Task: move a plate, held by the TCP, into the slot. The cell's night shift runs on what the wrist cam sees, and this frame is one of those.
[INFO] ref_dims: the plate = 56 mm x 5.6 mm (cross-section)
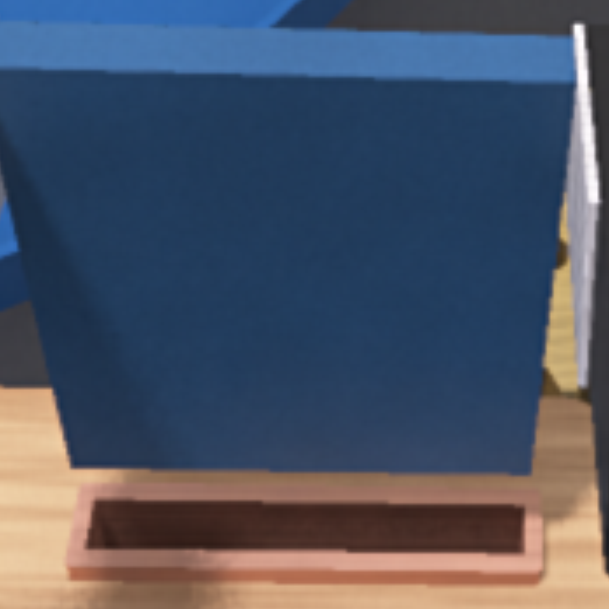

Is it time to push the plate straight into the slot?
Yes. It's lined up and straight, so slide it straight in.
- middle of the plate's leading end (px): (304, 450)
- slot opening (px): (308, 526)
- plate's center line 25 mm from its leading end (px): (298, 343)
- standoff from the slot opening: 20 mm
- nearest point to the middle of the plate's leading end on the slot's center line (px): (304, 450)
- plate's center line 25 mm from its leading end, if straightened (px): (298, 343)
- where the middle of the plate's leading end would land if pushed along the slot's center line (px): (308, 526)
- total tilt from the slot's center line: 0.0°
